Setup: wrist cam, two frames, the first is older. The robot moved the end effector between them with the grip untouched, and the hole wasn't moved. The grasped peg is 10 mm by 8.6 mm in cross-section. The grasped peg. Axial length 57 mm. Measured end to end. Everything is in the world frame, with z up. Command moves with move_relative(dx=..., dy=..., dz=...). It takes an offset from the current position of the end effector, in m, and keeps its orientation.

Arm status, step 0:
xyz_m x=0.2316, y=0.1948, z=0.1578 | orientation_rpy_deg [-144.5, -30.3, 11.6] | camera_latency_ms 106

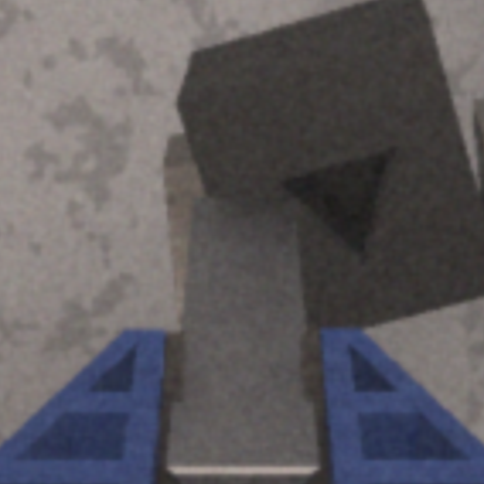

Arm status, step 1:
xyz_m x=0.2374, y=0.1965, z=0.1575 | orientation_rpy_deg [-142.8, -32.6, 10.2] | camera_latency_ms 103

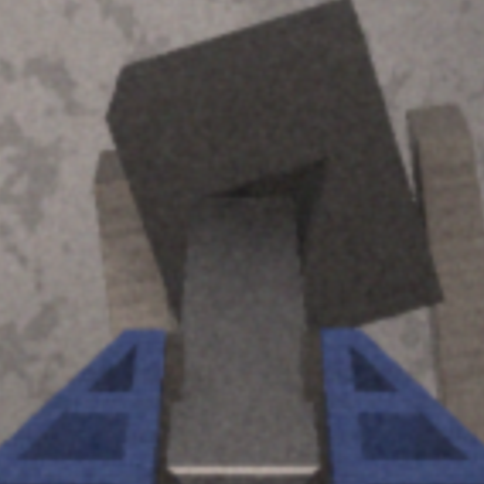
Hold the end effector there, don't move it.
move_relative(dx=0.0000, dy=0.0000, dz=0.0000)

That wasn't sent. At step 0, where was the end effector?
x=0.2316, y=0.1948, z=0.1578
